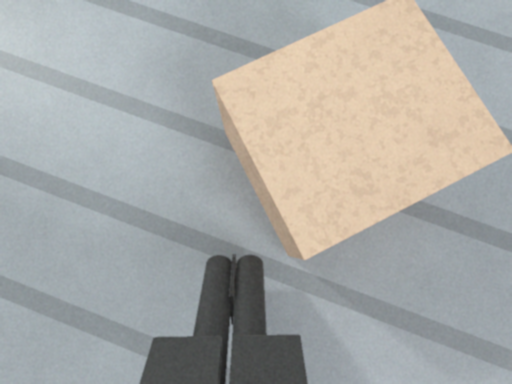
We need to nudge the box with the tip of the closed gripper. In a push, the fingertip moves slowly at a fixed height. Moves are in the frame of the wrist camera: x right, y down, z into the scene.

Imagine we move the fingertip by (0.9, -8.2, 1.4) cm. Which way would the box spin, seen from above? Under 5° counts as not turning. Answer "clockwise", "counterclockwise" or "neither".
clockwise

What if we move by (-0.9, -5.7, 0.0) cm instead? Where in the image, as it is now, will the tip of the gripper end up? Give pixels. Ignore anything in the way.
(215, 150)

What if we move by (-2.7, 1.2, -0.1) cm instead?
(178, 293)
